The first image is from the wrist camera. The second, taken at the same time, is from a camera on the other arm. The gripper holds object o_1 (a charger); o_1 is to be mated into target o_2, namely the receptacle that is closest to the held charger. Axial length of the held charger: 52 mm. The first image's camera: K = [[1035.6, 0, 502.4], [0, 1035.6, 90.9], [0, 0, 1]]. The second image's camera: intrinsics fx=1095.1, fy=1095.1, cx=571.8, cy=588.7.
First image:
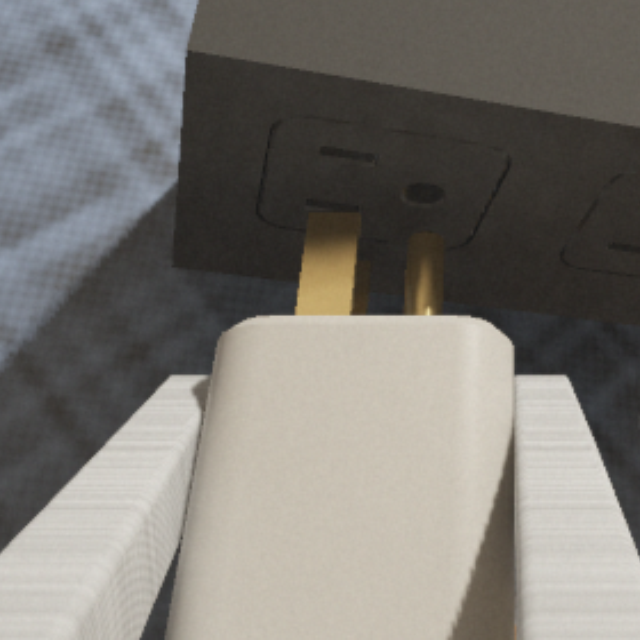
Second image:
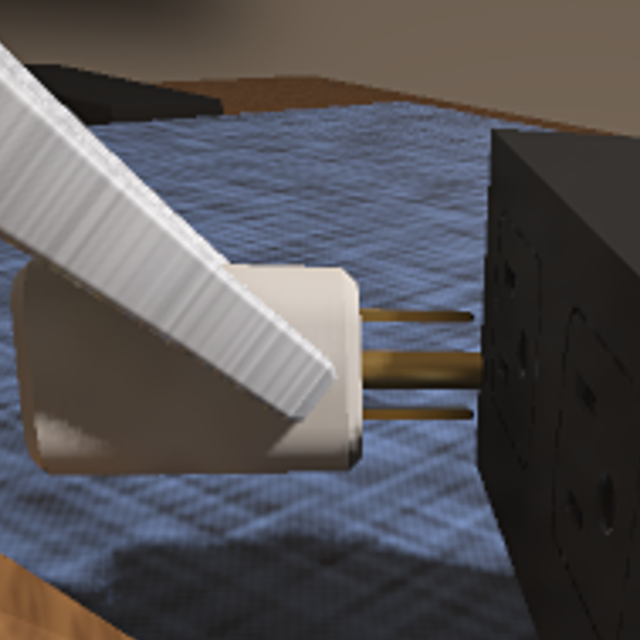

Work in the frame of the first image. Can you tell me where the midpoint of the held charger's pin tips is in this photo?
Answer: (381, 238)

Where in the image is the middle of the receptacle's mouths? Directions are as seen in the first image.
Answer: (379, 189)

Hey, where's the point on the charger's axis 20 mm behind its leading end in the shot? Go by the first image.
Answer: (369, 387)

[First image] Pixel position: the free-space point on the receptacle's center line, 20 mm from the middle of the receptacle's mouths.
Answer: (366, 333)

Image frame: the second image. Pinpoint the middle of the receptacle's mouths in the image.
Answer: (513, 338)

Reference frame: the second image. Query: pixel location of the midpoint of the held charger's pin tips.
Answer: (476, 367)

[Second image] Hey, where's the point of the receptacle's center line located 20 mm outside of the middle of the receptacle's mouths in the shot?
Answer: (359, 335)

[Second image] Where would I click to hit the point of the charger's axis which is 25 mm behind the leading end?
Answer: (279, 366)

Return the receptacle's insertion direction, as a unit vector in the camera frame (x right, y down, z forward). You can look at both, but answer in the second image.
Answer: [0.97, -0.04, 0.24]

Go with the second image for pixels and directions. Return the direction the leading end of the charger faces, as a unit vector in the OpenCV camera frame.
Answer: [0.97, -0.04, 0.24]

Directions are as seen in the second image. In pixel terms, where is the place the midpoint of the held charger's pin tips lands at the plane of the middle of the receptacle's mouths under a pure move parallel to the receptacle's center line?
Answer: (513, 368)

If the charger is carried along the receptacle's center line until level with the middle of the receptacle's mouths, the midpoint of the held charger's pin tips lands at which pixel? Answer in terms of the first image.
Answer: (384, 204)

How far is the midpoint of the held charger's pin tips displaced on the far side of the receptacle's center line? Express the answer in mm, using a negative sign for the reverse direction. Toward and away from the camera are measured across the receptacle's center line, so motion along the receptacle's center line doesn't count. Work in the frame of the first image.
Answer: 3.8

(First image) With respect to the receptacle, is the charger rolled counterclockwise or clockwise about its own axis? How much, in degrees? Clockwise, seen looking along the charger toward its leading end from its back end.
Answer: 16° counterclockwise

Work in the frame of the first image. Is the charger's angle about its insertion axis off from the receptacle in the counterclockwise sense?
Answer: Yes.

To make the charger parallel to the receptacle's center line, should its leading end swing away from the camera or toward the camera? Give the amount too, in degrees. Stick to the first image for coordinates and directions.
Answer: 0°

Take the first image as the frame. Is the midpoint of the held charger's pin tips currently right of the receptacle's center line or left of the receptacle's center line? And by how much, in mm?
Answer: 0.8 mm right

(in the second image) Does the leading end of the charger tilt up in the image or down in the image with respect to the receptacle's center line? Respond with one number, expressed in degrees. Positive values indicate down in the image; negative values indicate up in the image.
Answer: 0

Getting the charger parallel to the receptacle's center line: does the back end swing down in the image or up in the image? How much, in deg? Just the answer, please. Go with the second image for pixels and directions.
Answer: 0°
